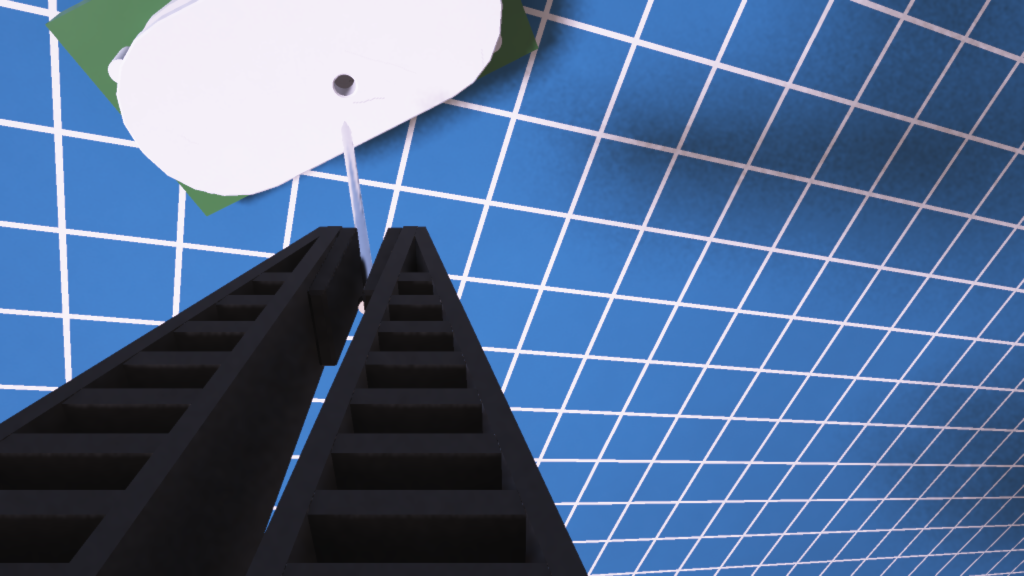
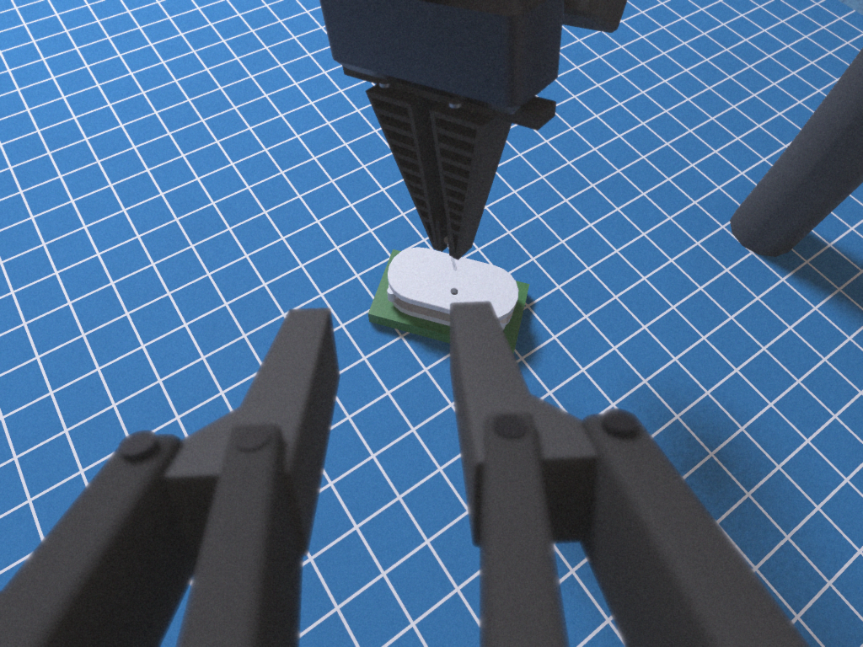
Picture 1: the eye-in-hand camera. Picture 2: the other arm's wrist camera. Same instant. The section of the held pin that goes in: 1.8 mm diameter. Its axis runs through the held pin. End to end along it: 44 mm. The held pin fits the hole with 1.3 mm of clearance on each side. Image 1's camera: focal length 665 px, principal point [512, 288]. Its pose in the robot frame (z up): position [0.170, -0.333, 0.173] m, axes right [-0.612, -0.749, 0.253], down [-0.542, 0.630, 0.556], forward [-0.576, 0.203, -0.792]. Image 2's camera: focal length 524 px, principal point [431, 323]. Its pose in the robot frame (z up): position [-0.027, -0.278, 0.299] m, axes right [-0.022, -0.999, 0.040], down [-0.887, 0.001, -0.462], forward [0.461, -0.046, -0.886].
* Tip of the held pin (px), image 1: [344, 121]
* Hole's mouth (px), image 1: [345, 85]
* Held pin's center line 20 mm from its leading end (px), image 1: [355, 195]
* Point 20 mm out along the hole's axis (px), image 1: [351, 120]
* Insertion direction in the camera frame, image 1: [-0.25, -0.56, 0.79]
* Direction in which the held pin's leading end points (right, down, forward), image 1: [-0.24, -0.76, 0.60]
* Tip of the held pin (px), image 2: [455, 271]
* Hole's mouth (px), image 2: [454, 291]
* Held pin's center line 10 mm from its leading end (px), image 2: [454, 264]
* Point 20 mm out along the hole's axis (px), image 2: [457, 273]
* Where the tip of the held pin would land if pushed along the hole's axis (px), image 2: [453, 290]
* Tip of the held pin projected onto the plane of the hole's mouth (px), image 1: [339, 85]
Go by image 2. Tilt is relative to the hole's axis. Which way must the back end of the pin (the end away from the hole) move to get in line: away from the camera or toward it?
Away from the camera
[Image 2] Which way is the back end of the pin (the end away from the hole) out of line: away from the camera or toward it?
Toward it
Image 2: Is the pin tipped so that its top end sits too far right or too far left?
left
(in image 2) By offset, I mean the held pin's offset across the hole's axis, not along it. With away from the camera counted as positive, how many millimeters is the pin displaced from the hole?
0.7 mm
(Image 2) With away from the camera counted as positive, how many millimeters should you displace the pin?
-0.7 mm
